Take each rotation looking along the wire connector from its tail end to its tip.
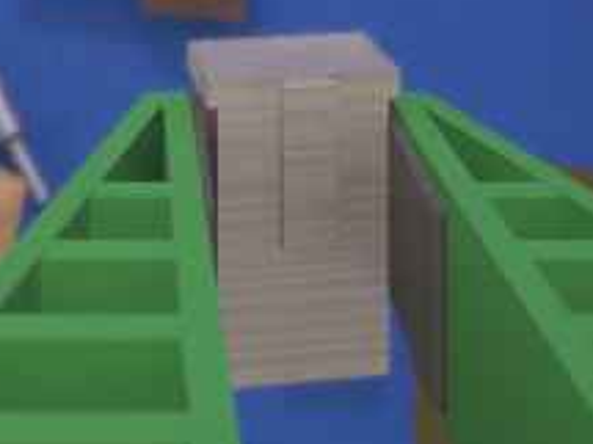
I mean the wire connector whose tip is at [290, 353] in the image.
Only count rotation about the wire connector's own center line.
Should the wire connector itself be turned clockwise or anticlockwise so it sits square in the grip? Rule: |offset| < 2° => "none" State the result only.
clockwise
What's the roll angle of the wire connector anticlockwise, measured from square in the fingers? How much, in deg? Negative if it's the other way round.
+8.3
